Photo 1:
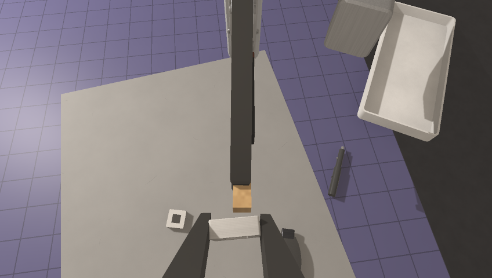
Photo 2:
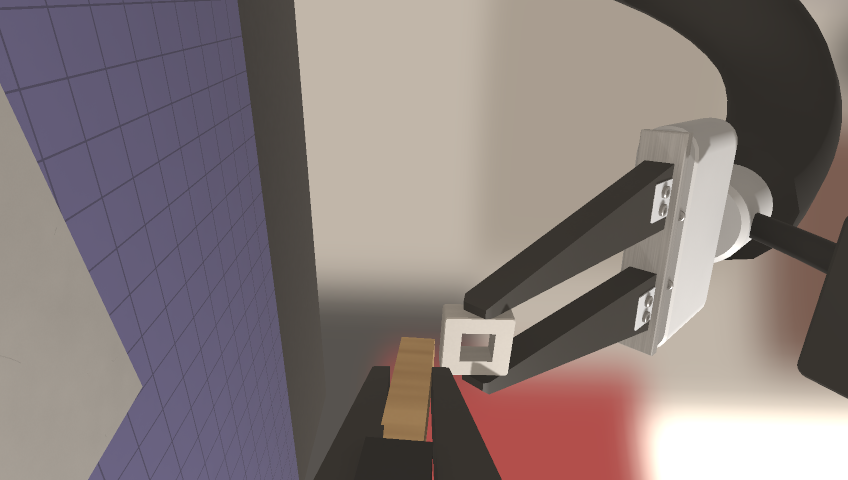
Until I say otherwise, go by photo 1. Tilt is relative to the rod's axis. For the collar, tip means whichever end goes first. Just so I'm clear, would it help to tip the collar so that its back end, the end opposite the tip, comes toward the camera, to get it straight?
Yes
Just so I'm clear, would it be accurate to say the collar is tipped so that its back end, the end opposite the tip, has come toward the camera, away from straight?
No
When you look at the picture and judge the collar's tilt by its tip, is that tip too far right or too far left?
The tip is too far left.
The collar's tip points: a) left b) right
a
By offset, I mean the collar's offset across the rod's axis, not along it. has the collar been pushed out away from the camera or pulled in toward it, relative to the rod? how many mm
pulled in toward the camera, 17.4 mm
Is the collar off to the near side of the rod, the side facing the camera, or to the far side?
near
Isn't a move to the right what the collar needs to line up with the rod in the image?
Yes
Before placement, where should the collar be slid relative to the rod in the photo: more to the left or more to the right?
It should be slid more to the right.
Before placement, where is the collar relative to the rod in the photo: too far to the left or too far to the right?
It's too far to the left.
